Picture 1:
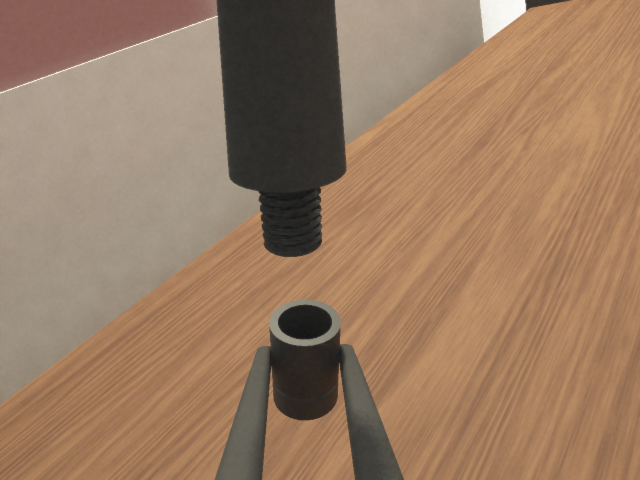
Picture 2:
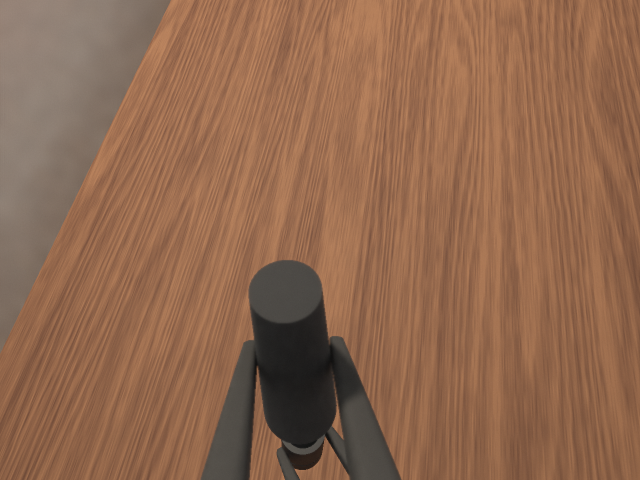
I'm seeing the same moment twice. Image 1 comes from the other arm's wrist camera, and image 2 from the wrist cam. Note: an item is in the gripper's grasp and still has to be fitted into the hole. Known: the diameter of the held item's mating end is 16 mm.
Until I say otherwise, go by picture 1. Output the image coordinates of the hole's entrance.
(305, 321)

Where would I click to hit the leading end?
(293, 243)

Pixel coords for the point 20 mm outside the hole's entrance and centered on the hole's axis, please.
(304, 266)

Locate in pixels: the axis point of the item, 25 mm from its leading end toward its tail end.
(286, 152)

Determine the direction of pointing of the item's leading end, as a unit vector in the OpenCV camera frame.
[0.03, 0.88, 0.48]

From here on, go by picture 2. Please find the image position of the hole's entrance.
(302, 430)

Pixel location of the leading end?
(302, 422)

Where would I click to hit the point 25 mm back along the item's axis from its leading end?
(299, 402)

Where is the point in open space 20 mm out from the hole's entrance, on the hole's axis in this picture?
(303, 417)

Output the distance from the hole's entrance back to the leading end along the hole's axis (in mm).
30.1 mm

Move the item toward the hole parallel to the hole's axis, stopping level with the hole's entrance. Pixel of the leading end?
(301, 441)

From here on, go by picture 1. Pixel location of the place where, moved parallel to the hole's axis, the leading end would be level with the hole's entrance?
(295, 330)

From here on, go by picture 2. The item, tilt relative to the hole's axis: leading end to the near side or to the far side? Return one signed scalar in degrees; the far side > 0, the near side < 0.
0

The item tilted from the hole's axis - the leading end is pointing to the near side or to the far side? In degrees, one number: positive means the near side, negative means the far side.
0

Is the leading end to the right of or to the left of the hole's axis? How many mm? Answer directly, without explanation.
left, 0.4 mm

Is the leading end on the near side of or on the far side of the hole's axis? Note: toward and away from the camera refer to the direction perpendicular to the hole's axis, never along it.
near side

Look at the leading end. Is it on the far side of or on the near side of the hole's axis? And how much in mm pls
near side, 5.3 mm

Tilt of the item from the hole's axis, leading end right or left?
right

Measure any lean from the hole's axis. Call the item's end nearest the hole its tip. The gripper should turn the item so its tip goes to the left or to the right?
So the tip goes to the left.
